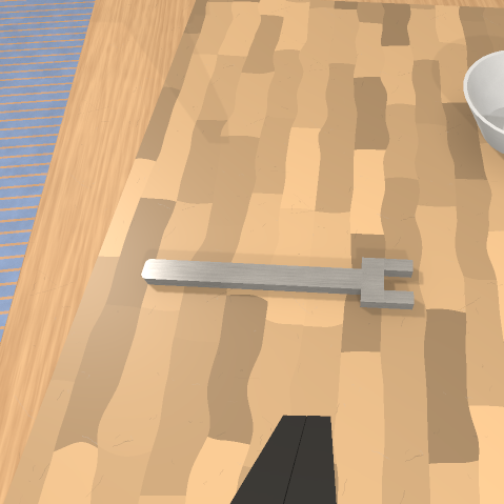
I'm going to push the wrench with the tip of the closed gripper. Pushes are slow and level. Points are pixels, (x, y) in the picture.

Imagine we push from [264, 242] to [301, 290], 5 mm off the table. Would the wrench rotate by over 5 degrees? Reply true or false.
false
